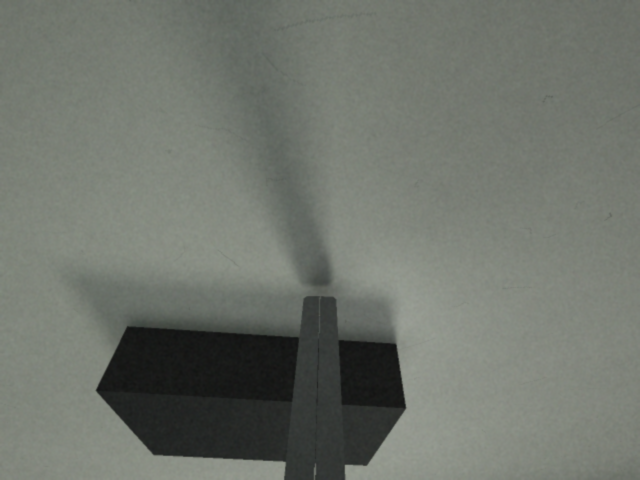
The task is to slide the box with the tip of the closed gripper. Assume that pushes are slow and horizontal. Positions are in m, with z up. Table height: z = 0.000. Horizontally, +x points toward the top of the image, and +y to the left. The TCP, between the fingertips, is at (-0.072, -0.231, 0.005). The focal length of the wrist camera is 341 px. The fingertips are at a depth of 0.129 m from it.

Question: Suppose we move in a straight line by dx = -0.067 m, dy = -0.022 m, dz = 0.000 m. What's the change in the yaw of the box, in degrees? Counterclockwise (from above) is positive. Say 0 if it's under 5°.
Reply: -23

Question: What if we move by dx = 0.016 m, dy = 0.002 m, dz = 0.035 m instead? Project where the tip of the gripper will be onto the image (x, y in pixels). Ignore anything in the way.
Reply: (309, 373)

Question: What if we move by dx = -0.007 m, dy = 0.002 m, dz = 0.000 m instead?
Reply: (314, 311)

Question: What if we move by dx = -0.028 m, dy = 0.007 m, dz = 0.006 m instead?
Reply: (303, 352)

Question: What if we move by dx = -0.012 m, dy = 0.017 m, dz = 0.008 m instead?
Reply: (274, 335)

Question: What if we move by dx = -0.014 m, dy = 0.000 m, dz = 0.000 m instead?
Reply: (319, 321)
